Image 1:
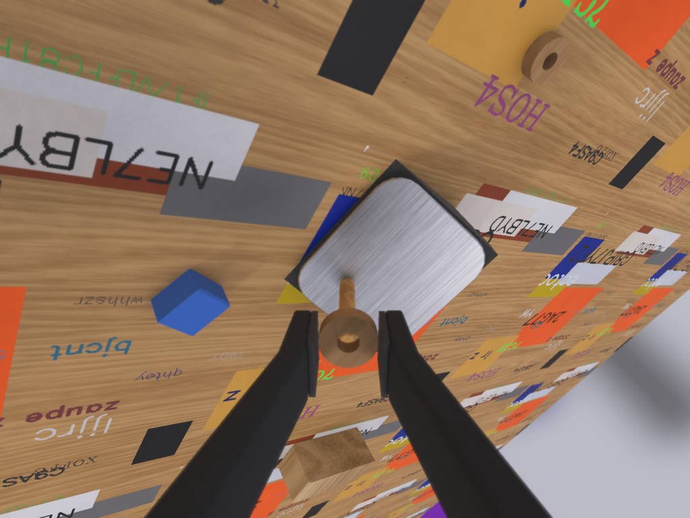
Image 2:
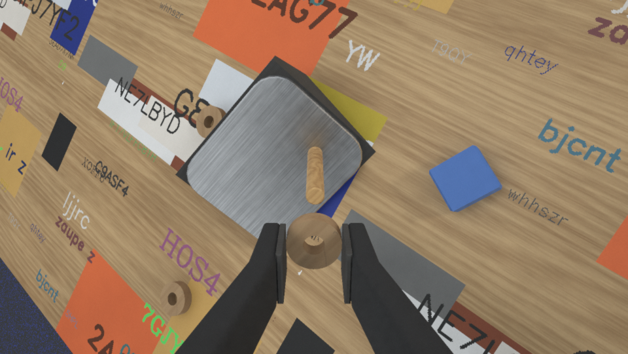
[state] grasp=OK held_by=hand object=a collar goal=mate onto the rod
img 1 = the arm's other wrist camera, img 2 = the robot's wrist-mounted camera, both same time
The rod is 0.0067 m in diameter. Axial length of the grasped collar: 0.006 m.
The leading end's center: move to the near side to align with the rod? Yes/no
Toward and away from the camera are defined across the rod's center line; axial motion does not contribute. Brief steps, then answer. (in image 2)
Image 2: leading end at (314, 236), rod at (315, 196)
Image 1: leading end at (348, 333), rod at (347, 342)
Let g be the gap along the axis, d the offset away from image 2's camera, and s the offset to the right in image 2
s ≈ -0.4 mm
In image 2 it looks 13.6 mm out along the axis: 0.42 g + 0.91 d = 13.6
In image 1 it looks -2.9 mm out along the axis: 0.53 g - 0.85 d = -2.9
Solving: g = 10.6 mm, d = 10.0 mm
So: Yes
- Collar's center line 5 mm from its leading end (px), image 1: (348, 341)
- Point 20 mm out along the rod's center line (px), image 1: (347, 377)
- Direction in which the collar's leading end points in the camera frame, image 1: [0.00, -0.38, 0.92]
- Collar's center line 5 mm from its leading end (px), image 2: (313, 244)
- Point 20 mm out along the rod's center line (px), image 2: (315, 223)
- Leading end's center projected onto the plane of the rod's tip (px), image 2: (314, 222)
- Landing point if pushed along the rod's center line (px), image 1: (348, 316)
